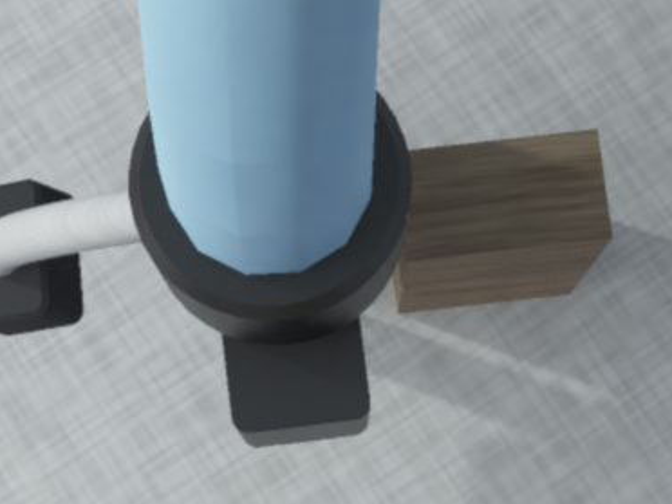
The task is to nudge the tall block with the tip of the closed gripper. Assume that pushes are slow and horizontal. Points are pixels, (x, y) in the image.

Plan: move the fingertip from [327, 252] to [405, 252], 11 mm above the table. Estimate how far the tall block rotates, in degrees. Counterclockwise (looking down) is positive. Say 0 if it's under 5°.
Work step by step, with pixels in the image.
In the image, it goes mostly right.
The center of mass is at [489, 228]. Projected to the push's height, it's at [480, 251].
The push's line passes through the center of mass.
Pushing right, through the center of mass, slides it with almost no turn.
Answer: 0
